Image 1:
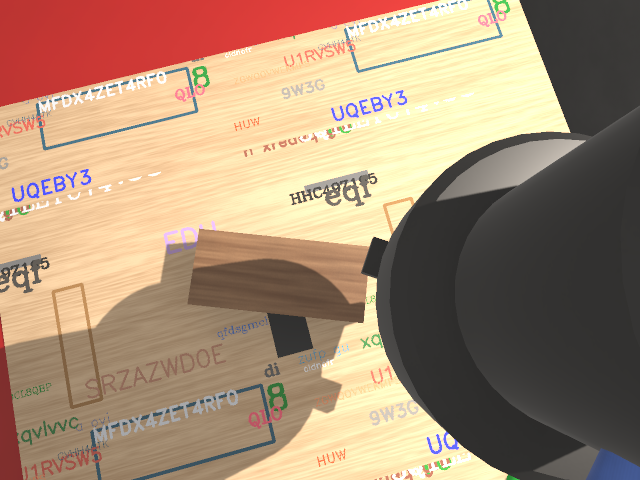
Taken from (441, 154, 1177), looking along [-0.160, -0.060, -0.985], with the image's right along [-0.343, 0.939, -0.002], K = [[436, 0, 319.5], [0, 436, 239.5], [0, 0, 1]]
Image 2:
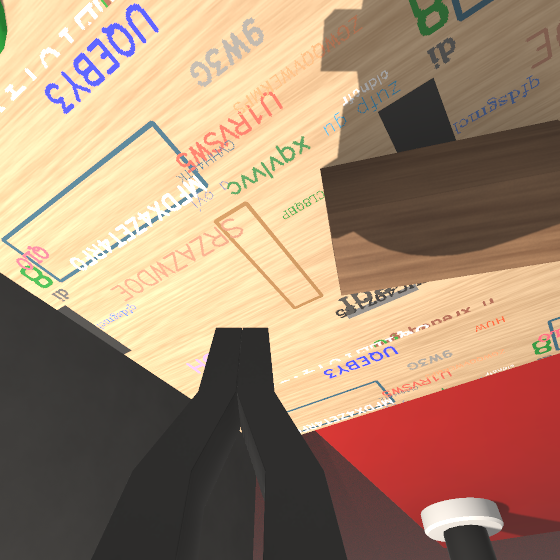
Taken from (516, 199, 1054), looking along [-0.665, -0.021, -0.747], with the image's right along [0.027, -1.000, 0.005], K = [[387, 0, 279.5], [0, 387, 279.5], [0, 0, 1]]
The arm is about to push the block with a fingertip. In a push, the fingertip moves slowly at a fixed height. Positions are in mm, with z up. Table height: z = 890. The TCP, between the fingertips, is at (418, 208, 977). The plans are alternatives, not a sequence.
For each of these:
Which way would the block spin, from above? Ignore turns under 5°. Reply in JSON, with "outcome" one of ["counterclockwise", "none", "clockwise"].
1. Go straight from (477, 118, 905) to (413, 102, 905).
{"outcome": "clockwise"}
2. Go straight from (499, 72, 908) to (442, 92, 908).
{"outcome": "clockwise"}
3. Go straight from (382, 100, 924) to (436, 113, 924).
{"outcome": "counterclockwise"}
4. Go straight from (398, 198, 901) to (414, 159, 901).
{"outcome": "none"}
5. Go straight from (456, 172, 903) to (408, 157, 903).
{"outcome": "counterclockwise"}
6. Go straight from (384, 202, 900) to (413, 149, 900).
{"outcome": "none"}
